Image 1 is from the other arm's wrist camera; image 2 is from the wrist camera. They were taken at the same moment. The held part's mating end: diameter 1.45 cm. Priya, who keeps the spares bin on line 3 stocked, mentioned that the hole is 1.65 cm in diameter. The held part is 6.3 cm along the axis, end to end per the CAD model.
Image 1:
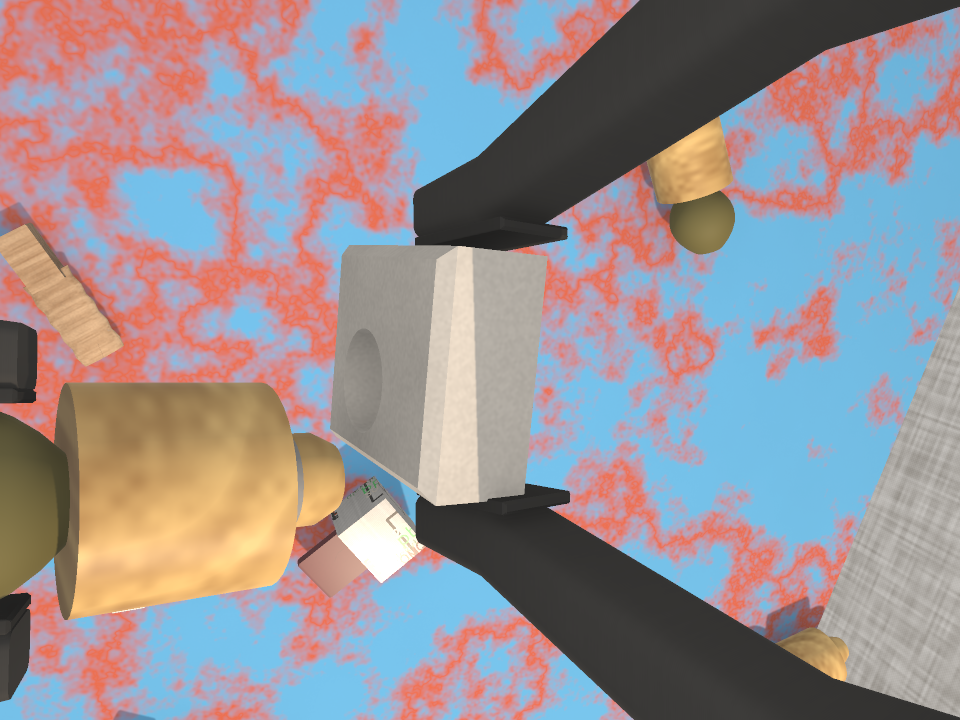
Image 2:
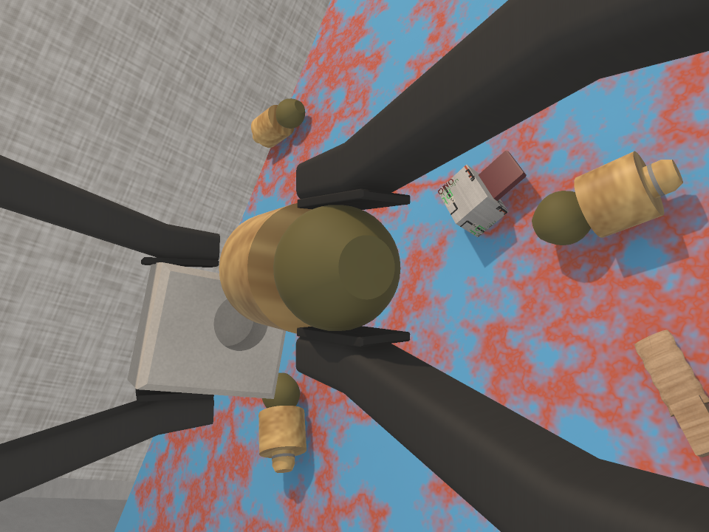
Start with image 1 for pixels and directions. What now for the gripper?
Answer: Swing the held part's rear end 5.1 degrees to the far side, pivoting on its tip. Move the held part 15 mm toward the top of the picture and 6 mm to the near side. Then guide it straight in.
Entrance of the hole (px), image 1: (361, 380)
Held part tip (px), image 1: (330, 476)
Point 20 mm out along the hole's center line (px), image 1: (231, 379)
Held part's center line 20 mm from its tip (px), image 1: (201, 487)
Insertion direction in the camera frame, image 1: [0.86, 0.02, 0.51]
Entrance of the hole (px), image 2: (241, 322)
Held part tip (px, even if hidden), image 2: (262, 269)
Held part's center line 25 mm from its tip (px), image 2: (293, 268)
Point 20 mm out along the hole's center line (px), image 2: (269, 329)
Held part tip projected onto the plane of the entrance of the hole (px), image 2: (257, 269)
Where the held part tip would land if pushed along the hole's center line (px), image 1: (350, 475)
